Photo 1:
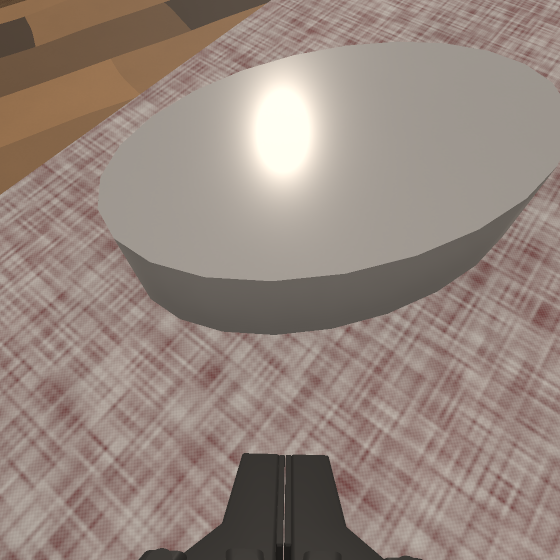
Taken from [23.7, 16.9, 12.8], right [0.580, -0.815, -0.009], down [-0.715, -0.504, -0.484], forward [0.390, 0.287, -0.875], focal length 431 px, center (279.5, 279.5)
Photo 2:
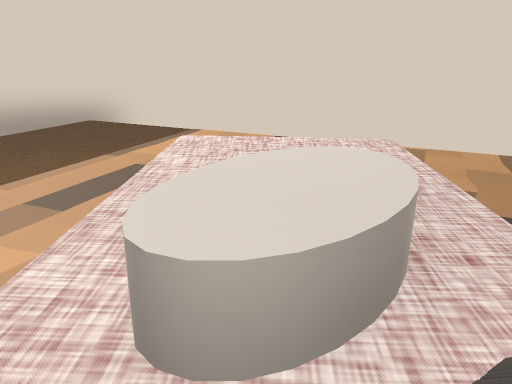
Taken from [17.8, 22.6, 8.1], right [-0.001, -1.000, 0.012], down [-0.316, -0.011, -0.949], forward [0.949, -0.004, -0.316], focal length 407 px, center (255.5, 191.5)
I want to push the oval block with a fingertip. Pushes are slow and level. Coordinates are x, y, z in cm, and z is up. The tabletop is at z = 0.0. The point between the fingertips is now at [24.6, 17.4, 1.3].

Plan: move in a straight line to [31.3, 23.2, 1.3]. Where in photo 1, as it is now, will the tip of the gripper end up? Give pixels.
[260, 191]

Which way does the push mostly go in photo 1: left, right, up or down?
up

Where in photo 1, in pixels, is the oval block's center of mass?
[339, 180]

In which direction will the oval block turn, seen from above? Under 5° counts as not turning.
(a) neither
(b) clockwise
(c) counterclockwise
b
